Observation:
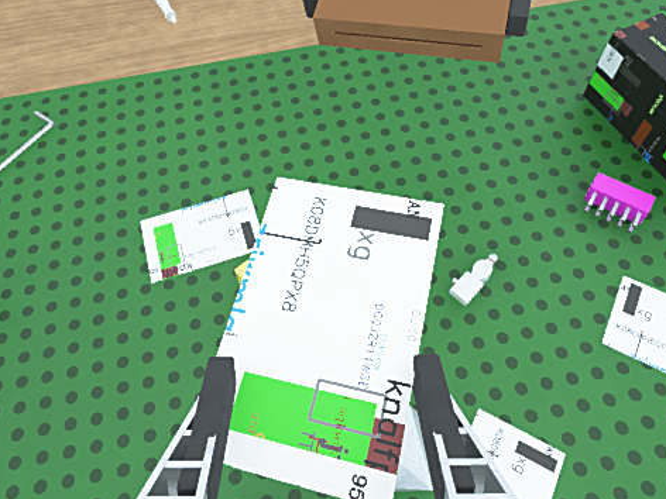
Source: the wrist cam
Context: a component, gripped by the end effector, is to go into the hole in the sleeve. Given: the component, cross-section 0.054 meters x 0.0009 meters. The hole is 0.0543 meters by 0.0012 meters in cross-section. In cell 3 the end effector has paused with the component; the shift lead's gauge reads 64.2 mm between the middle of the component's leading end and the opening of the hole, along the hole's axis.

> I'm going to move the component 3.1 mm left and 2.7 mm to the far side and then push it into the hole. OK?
No. That move goes the wrong way. Tilt the component's tail end 5.3° to the far side, pivoting on its leading end. Move the component 3.1 mm right and 2.7 mm to the far side. Then slide it straight in.

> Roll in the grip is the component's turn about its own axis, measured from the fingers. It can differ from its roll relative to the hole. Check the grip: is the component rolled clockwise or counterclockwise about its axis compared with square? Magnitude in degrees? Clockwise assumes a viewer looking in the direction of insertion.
5.9° counterclockwise

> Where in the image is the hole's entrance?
(405, 40)

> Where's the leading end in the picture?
(358, 190)

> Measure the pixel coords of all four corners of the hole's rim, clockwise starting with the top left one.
(336, 32), (478, 46), (478, 48), (336, 34)

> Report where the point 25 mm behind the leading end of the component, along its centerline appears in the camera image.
(339, 261)

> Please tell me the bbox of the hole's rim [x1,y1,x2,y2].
[336, 32, 478, 48]

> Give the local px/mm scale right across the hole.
2.8

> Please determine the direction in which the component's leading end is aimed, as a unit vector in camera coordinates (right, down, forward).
[0.25, -0.84, 0.48]

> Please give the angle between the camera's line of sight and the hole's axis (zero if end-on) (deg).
51.0

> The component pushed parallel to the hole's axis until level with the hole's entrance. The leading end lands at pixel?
(398, 33)

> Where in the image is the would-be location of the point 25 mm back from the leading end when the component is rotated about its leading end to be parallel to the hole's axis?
(339, 263)
